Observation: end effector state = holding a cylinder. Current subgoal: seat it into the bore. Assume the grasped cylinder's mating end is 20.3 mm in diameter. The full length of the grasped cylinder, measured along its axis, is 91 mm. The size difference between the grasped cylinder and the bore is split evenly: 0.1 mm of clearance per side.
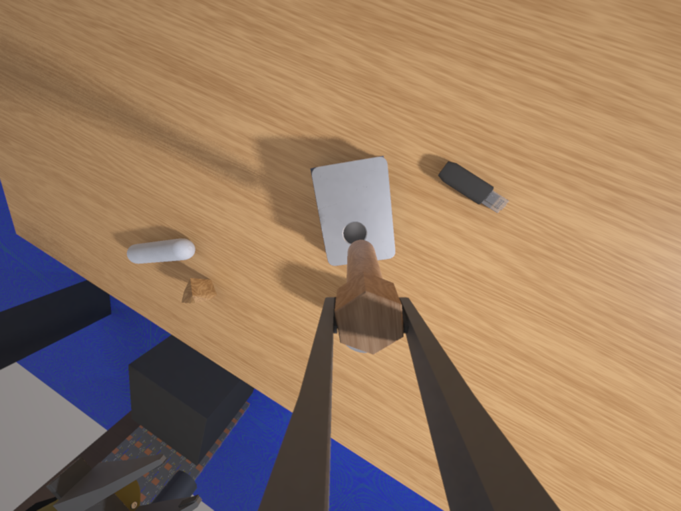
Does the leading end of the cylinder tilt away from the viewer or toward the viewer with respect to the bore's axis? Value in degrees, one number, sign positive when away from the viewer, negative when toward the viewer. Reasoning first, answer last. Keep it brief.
If it were straight, the cylinder would be seen about 19° from end-on
It's seen about 19° from end-on
Its rear end leans 19 - 19 = 0°
Final answer: 0

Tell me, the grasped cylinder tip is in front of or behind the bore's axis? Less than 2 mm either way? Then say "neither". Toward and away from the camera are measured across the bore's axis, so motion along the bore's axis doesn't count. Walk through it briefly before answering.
Leading end at (361, 252), bore at (354, 233)
Gap along the axis ≈ 37.7 mm
Pushed straight in, it lands at (359, 238)
Its miss has a component of 5.0 px away from the viewer
Scale that way ≈ 1.1 px/mm
Offset = 5.0 / 1.1 = 4.5 mm
Final answer: behind
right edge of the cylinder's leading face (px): (371, 251)
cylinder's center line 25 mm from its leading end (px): (362, 264)
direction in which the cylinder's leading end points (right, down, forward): [0.04, -0.34, 0.94]
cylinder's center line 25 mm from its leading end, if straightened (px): (362, 264)
